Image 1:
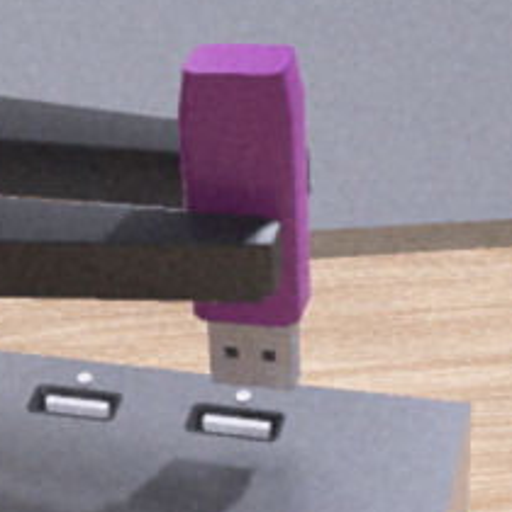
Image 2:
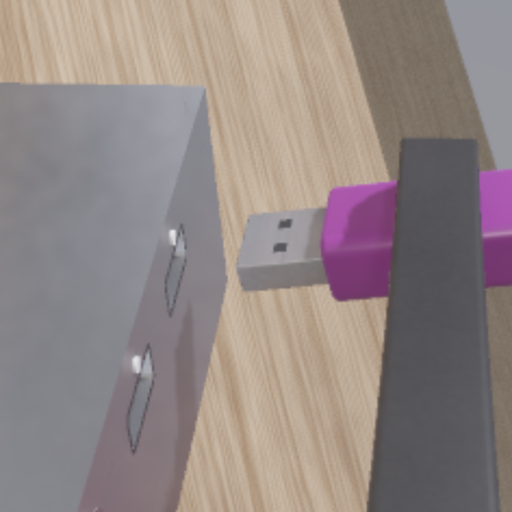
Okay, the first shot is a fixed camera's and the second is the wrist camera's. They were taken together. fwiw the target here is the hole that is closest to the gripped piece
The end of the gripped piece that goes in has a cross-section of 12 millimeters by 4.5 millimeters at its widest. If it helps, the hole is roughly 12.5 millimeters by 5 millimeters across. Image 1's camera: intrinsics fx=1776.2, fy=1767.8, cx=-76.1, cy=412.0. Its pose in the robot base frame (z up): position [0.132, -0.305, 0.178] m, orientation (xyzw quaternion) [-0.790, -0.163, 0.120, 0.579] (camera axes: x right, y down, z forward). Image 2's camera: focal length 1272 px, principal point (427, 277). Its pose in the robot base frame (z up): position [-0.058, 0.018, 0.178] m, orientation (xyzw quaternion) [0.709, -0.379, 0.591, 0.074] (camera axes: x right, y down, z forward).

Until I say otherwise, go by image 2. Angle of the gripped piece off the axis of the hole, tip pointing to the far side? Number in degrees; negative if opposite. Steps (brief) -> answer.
If it were straight, the gripped piece would be seen about 81° from end-on
It's seen about 75° from end-on
Its back end leans 81 - 75 = 6° to the near side, so its tip points to the far side
Final answer: 6

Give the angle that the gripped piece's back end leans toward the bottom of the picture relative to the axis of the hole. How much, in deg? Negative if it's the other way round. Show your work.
Tip at (245, 252)
30 mm back along its center line: (464, 231)
If it were straight, that would be at (466, 256)
The difference has a component of 24.5 px toward the top of the picture
At about 7.44 px/mm, that's 24.5 / 7.44 = 3.3 mm
Its back end leans asin(3.3 / 30) = 6° that way, so its tip points toward the bottom of the picture
Final answer: -6

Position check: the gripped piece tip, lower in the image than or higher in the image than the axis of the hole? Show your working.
Tip at (245, 252), hole at (176, 269)
Gap along the axis ≈ 8.9 mm
Pushed straight in, it lands at (180, 251)
Its miss has a component of 17.7 px toward the top of the picture
Scale that way ≈ 7.4 px/mm
Offset = 17.7 / 7.4 = 2.4 mm
Final answer: Higher

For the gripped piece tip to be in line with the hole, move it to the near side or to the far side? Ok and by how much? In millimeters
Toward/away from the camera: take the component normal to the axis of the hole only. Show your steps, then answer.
Image 2: tip at (245, 252), hole at (176, 269)
Image 1: tip at (256, 379), hole at (234, 422)
Let g be the gap along the axis, d the offset away from image 2's camera, and s the offset downward in image 2
s ≈ -2.4 mm
In image 2 it looks 9.2 mm out along the axis: 0.98 g + 0.2 d = 9.2
In image 1 it looks 5.8 mm out along the axis: 0.72 g - 0.57 d - 0.39 s = 5.8
Solving: g = 8.8 mm, d = 2.6 mm
Final answer: Near side, 2.6 mm
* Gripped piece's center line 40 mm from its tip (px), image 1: (242, 122)
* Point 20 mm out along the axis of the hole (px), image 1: (225, 318)
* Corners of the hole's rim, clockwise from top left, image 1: (197, 405), (281, 415), (273, 439), (188, 428)
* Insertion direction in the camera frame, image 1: [0.18, 0.72, 0.67]
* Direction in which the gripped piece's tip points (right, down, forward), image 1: [0.15, 0.83, 0.55]
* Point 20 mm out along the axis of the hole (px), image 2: (325, 271)
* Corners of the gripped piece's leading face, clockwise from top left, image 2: (248, 213), (256, 239), (242, 293), (234, 267)
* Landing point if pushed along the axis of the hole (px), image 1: (259, 424)
